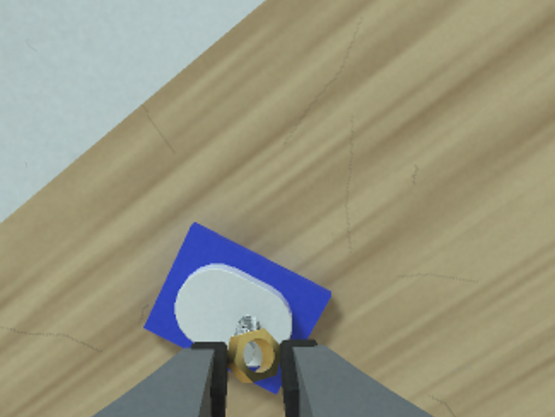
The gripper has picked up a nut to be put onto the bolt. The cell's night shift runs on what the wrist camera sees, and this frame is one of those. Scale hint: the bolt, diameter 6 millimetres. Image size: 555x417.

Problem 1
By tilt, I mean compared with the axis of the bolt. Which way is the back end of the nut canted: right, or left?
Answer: It's canted right.
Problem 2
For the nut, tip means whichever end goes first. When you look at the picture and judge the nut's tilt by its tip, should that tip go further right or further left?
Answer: The tip should go further right.
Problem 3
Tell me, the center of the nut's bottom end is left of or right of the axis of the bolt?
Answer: Right
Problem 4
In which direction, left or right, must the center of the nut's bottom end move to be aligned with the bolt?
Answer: Left
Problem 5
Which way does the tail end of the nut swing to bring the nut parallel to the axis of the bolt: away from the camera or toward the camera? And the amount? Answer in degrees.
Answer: Away, 29.0°
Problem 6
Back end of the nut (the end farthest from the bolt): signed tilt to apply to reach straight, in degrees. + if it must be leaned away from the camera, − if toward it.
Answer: 29.0°
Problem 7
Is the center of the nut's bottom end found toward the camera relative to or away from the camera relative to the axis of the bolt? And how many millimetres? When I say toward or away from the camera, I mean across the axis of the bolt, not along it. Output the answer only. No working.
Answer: Toward, 6 mm
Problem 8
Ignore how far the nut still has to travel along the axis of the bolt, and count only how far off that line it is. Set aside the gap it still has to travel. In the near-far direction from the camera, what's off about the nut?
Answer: It's too near the camera.
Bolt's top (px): (241, 354)
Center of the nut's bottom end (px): (247, 356)
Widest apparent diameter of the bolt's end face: 25 px
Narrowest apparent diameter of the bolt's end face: 24 px
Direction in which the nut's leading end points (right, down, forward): [-0.40, 0.02, 0.92]
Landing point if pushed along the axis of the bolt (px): (254, 330)
